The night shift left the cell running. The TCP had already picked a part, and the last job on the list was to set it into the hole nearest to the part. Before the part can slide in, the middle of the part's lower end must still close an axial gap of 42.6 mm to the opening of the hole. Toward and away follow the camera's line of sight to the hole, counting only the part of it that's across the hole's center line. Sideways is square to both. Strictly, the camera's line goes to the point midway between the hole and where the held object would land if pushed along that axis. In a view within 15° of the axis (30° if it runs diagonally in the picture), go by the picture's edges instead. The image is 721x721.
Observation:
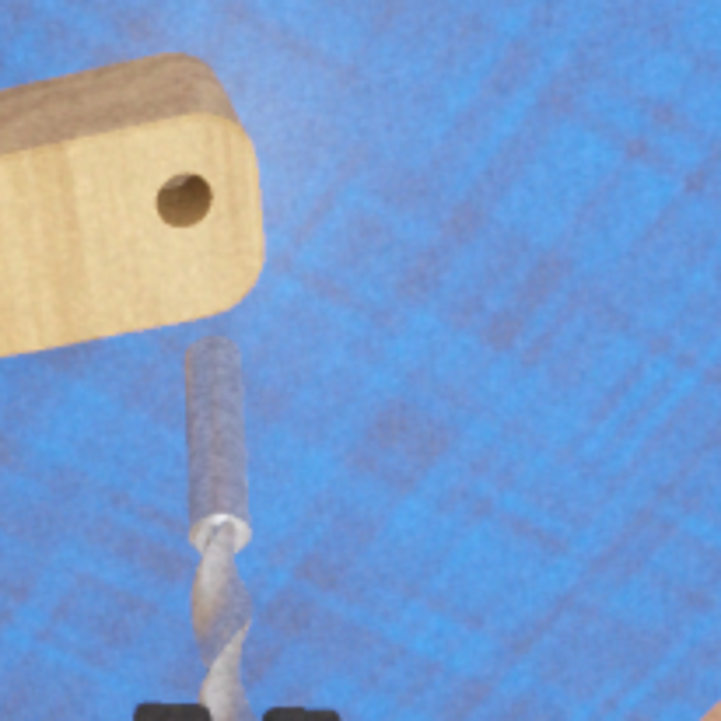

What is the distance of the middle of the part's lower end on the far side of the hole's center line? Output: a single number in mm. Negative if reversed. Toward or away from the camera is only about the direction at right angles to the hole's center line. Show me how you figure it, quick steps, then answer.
Leading end at (212, 353), hole at (184, 200)
Gap along the axis ≈ 42.6 mm
Pushed straight in, it lands at (171, 230)
Its miss has a component of 23.0 px to the far side
Scale that way ≈ 6.8 px/mm
Offset = 23.0 / 6.8 = 3.4 mm
So: 3.4

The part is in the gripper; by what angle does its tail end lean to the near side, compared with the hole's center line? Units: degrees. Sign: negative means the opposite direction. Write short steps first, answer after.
Leading end at (212, 353)
50 mm back along its center line: (224, 673)
If it were straight, that would be at (282, 563)
The difference has a component of 97.3 px to the far side
At about 8.31 px/mm, that's 97.3 / 8.31 = 11.7 mm
Its tail end leans asin(11.7 / 50) = 14° that way, so its leading end points to the near side
So: -14

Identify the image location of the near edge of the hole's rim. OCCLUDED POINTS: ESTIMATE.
(175, 174)
